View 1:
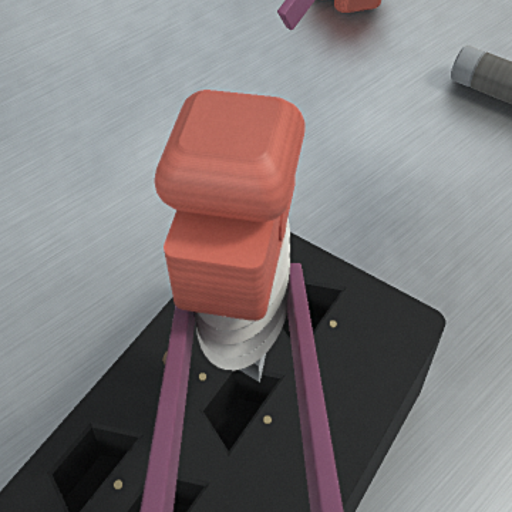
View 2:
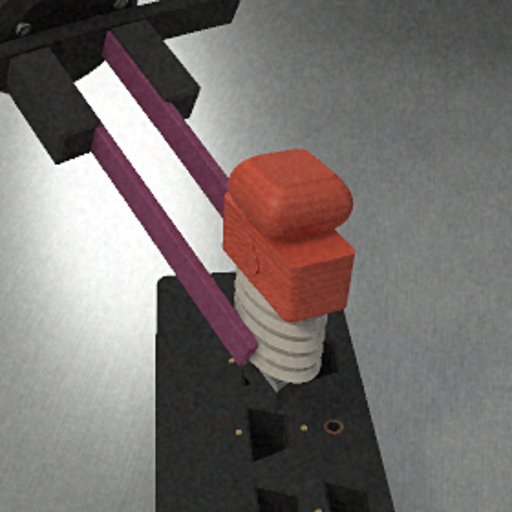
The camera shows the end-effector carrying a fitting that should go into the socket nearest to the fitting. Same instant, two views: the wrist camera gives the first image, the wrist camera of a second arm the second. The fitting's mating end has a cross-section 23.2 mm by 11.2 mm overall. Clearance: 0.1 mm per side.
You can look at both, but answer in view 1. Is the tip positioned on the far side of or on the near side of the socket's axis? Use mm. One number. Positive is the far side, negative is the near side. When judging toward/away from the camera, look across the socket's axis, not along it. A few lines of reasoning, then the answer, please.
View 1: tip at (246, 343), socket at (237, 400)
View 2: tip at (271, 390), socket at (268, 430)
Let g be the gap along the axis, d the offset away from view 1's camera, and s the offset to the right in view 1
s ≈ 2.4 mm
In view 1 it looks 12.9 mm out along the axis: 0.43 g + 0.9 d - 0.01 s = 12.9
In view 2 it looks 11.5 mm out along the axis: 0.69 g - 0.55 d - 0.47 s = 11.5
Solving: g = 21.5 mm, d = 4.1 mm
Answer: 4.1
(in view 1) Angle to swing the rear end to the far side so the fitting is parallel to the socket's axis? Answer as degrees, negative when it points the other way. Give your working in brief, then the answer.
Tip at (246, 343)
50 mm back along its center line: (236, 206)
If it were straight, that would be at (248, 210)
The difference has a component of 4.1 px to the far side
At about 3.98 px/mm, that's 4.1 / 3.98 = 1.0 mm
Its rear end leans asin(1.0 / 50) = 1° that way, so its tip points to the near side
Answer: -1
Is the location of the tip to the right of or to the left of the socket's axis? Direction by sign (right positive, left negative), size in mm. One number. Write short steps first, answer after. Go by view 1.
Tip at (246, 343), socket at (237, 400)
Gap along the axis ≈ 21.6 mm
Pushed straight in, it lands at (246, 385)
Its miss has a component of 9.3 px right
Scale that way ≈ 3.84 px/mm
Offset = 9.3 / 3.84 = 2.4 mm
Answer: 2.4
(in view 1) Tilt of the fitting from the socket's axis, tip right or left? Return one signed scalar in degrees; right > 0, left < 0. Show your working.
Tip at (246, 343)
50 mm back along its center line: (236, 206)
If it were straight, that would be at (248, 210)
The difference has a component of 11.7 px left
At about 5.16 px/mm, that's 11.7 / 5.16 = 2.3 mm
Its rear end leans asin(2.3 / 50) = 3° that way, so its tip points right
Answer: 3
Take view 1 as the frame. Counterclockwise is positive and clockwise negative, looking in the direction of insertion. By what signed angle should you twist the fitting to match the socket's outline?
-22°
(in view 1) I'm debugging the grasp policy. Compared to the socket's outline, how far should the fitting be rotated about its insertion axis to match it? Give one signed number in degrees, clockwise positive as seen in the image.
22°
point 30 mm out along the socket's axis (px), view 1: (236, 340)
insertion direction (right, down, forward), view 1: [0.00, 0.71, 0.71]
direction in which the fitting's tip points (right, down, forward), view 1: [0.05, 0.72, 0.69]
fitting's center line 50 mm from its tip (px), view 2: (285, 244)
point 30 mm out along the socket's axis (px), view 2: (269, 358)
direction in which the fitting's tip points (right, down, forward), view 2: [-0.10, 0.67, 0.73]
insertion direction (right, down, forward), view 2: [-0.05, 0.66, 0.75]
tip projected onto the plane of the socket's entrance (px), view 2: (270, 441)
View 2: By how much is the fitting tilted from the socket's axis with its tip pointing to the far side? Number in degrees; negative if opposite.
-1
